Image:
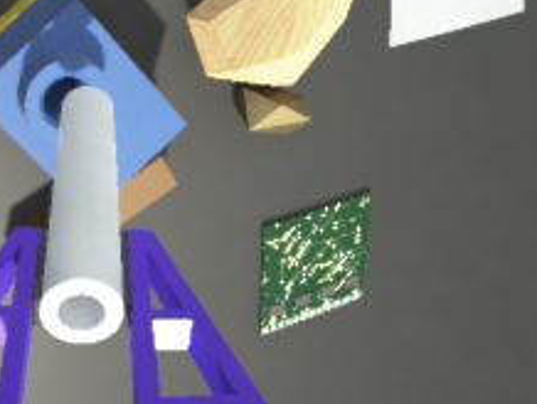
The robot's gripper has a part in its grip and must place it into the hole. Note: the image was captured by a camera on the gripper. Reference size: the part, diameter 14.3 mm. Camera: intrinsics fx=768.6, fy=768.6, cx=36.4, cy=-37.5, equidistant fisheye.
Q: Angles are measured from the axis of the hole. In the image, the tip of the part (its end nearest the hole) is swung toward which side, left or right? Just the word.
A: right
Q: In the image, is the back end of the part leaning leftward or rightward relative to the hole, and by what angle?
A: Leftward, 18°
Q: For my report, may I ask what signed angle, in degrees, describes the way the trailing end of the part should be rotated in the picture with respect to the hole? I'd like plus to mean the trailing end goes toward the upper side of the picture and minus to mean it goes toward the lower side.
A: +3°
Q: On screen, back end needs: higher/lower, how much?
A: Higher, 3°
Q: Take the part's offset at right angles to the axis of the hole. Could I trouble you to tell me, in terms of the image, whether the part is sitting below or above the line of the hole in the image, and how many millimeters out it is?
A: Above, 3.2 mm
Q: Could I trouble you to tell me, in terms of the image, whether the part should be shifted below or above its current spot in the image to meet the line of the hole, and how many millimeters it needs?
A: Below, 3.2 mm
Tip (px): [87, 110]
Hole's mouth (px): [68, 101]
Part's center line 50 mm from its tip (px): [85, 199]
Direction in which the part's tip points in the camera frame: [0.07, -0.21, 0.98]
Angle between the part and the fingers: 0°
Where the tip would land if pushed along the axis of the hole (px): [69, 91]
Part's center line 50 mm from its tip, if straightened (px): [158, 183]
